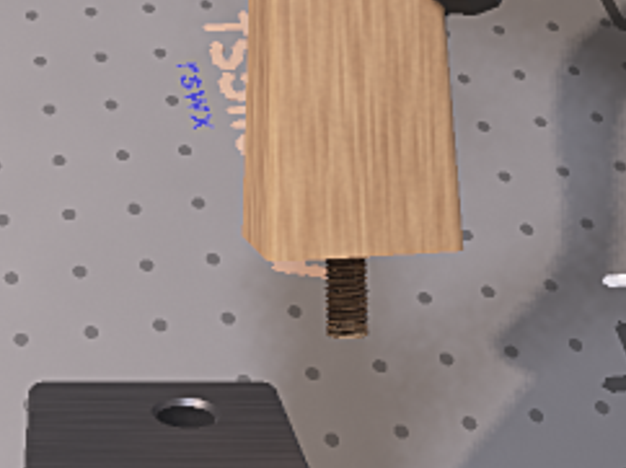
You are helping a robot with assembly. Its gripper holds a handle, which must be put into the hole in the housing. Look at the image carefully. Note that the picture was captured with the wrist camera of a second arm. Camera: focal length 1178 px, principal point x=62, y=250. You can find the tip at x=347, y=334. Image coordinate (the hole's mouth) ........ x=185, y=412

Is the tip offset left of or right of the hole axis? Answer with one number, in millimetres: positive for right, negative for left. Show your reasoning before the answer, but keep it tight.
Tip at x=347, y=334, hole at x=185, y=412
Gap along the axis ≈ 1.0 mm
Pushed straight in, it lands at x=346, y=341
Its miss has a component of 155.7 px right
Scale that way ≈ 7.73 px/mm
Offset = 155.7 / 7.73 = 20.1 mm
So: 20.1
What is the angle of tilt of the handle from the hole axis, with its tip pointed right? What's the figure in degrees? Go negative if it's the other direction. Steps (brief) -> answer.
Tip at x=347, y=334
30 mm back along its center line: x=342, y=120
If it were straight, that would be at x=363, y=124
The difference has a component of 19.8 px left
At about 7.62 px/mm, that's 19.8 / 7.62 = 2.6 mm
Its back end leans asin(2.6 / 30) = 5° that way, so its tip points right
So: 5
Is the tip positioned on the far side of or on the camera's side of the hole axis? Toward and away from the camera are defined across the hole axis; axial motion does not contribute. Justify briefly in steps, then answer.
Tip at x=347, y=334, hole at x=185, y=412
Gap along the axis ≈ 1.0 mm
Pushed straight in, it lands at x=346, y=341
Its miss has a component of 82.8 px away from the camera
Scale that way ≈ 3.01 px/mm
Offset = 82.8 / 3.01 = 27.5 mm
So: Far side
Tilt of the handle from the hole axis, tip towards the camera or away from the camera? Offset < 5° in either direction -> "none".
Towards
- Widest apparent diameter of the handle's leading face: 42 px
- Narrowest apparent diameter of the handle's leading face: 9 px
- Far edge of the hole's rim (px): x=188, y=400
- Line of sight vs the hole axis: 65°
